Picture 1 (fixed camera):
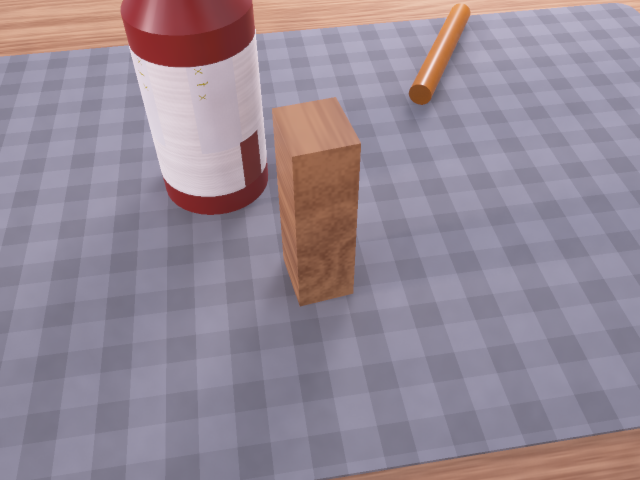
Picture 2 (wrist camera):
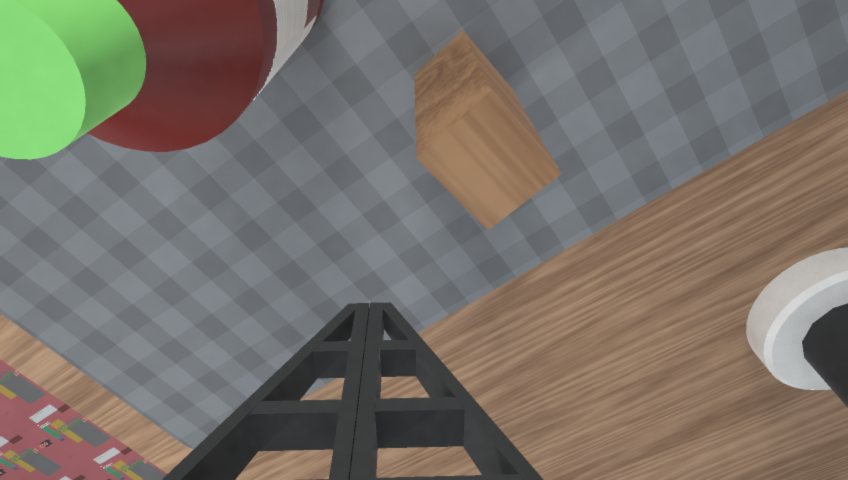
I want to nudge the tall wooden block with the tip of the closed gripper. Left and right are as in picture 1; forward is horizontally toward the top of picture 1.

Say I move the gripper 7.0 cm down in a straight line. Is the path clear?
Yes
